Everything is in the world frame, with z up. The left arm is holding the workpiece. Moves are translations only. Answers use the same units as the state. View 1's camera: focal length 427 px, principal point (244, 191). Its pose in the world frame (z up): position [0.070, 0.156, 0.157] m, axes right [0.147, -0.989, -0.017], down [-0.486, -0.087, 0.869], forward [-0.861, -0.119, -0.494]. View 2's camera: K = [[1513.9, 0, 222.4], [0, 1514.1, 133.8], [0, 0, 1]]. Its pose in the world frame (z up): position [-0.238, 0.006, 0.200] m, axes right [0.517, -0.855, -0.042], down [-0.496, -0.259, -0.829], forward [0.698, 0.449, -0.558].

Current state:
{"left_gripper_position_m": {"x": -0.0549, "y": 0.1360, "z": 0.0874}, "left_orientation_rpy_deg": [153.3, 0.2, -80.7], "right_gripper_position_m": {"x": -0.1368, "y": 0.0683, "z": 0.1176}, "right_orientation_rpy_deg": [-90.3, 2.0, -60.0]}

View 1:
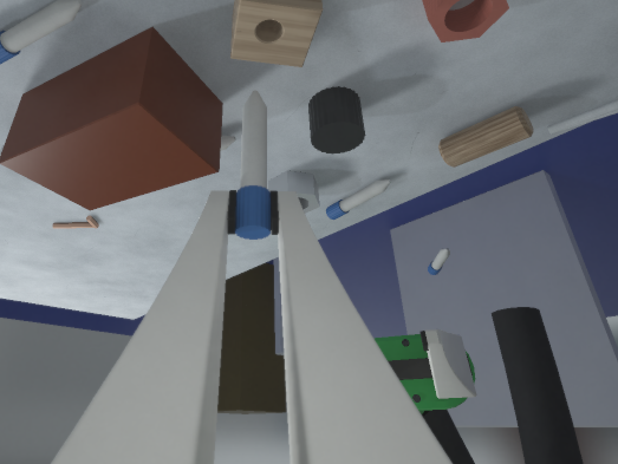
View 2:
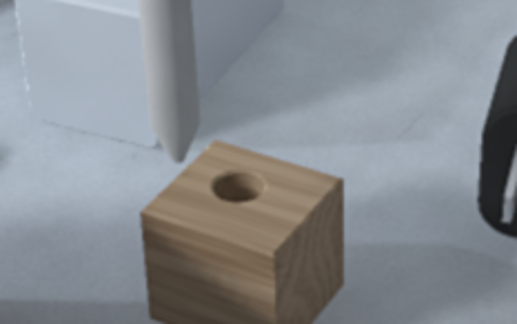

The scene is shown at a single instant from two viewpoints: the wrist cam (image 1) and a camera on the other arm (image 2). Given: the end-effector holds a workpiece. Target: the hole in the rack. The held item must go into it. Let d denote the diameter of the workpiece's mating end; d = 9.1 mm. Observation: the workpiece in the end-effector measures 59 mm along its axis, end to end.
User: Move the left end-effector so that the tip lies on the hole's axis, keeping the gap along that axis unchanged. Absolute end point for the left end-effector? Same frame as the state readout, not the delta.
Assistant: {"x": -0.0387, "y": 0.1335, "z": 0.0874}
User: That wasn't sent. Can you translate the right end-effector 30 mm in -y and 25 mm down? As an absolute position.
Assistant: {"x": -0.1368, "y": 0.0383, "z": 0.0926}
